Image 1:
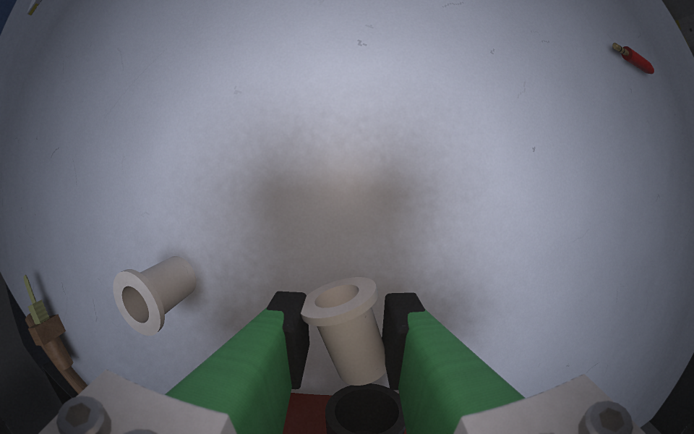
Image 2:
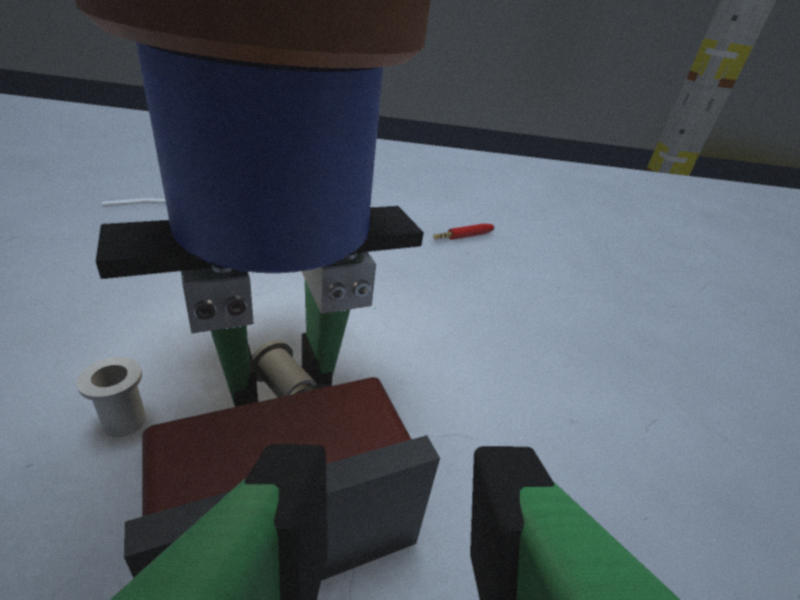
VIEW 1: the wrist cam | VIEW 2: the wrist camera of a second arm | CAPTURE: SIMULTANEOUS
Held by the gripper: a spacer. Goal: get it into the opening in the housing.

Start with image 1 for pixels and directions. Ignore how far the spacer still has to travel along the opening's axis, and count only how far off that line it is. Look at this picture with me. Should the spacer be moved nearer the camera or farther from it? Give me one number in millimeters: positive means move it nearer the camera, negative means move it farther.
+5.4 mm

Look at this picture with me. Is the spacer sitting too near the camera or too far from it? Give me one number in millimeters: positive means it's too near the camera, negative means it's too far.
-5.4 mm

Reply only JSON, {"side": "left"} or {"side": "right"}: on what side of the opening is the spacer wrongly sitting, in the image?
{"side": "left"}
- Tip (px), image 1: [363, 367]
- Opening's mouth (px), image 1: [367, 410]
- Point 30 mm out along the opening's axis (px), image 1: [373, 323]
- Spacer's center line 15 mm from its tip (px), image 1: [346, 323]
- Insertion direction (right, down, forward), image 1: [-0.01, 0.99, 0.16]
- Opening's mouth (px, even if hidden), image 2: [313, 408]
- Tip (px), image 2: [301, 395]
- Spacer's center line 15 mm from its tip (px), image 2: [280, 371]
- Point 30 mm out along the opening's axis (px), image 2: [292, 352]
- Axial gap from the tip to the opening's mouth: 12.4 mm
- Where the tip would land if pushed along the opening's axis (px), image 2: [309, 420]
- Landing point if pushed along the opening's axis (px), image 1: [361, 396]

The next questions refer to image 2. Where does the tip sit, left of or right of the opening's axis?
Left

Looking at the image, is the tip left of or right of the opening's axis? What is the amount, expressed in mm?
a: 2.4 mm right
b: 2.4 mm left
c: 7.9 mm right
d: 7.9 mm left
b
